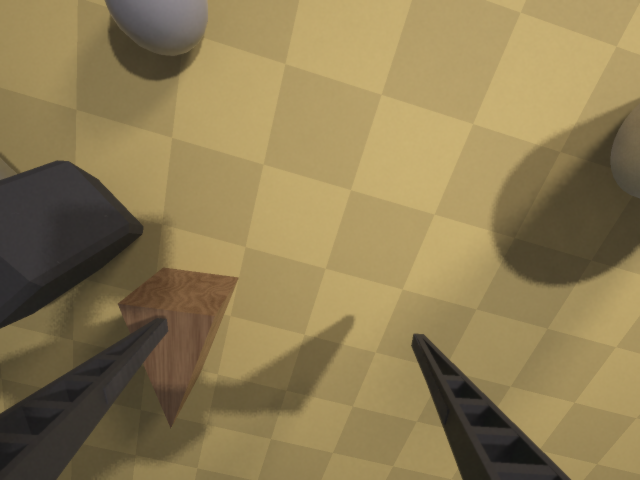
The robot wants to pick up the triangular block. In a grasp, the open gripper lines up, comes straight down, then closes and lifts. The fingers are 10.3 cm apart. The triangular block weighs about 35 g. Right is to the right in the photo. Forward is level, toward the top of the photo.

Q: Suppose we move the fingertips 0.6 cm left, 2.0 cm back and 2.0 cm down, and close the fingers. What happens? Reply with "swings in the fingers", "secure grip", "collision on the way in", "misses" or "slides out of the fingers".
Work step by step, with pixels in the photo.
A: Open fingertips: [182, 334] and [385, 346]
Their height above the table: 2.5 cm
Way in: a finger hits the triangular block at [167, 347].
Answer: collision on the way in
